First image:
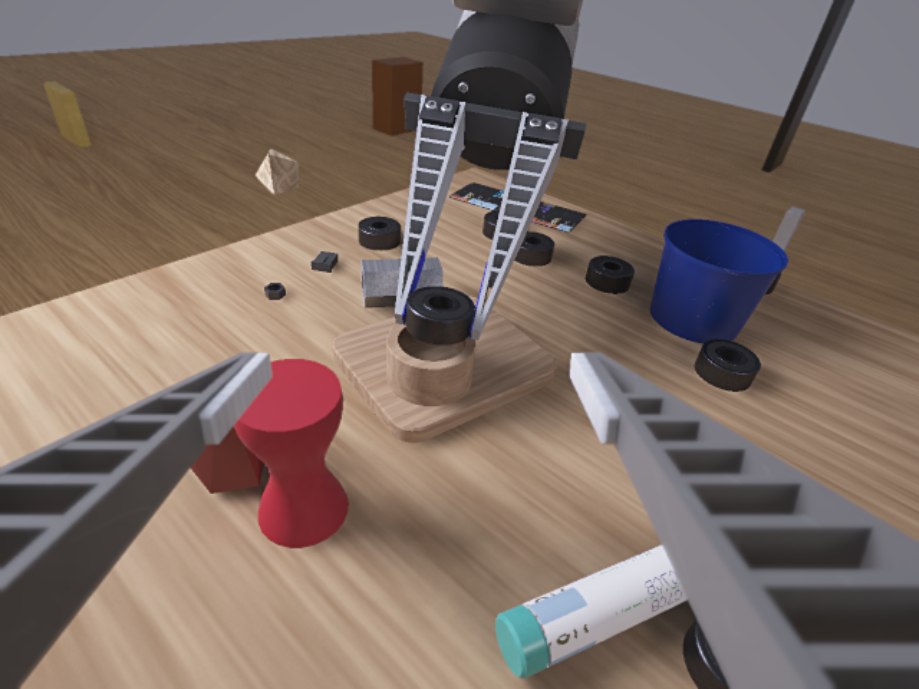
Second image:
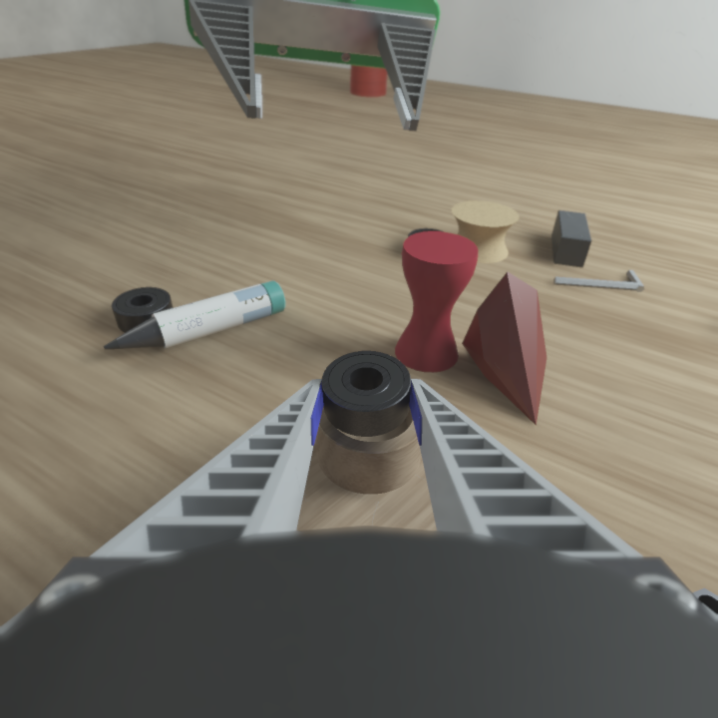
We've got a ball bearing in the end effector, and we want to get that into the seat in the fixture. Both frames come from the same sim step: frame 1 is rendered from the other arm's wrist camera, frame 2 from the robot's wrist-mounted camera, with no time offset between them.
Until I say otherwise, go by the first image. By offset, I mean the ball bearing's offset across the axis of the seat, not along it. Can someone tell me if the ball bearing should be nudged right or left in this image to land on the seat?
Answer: It should be nudged left.
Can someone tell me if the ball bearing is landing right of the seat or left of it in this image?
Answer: It's landing right of it.
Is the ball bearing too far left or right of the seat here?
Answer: right
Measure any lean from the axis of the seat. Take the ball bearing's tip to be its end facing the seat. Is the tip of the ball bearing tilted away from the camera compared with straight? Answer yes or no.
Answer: no
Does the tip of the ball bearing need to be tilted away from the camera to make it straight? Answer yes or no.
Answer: yes
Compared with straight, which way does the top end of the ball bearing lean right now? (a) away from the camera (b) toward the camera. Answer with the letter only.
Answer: a
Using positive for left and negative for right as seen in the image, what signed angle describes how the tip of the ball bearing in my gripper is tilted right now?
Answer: 3.0°
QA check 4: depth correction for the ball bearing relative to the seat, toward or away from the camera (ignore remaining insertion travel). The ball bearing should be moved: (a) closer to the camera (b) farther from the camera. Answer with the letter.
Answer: a
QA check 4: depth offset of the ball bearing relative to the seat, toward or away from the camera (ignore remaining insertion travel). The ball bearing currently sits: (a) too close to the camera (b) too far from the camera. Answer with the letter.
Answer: b
